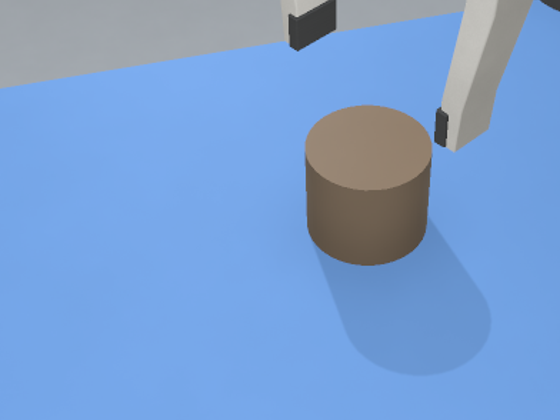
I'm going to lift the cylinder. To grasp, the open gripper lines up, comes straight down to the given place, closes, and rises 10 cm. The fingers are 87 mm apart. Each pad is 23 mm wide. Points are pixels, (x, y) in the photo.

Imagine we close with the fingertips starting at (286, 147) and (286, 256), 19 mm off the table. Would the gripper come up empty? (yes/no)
yes
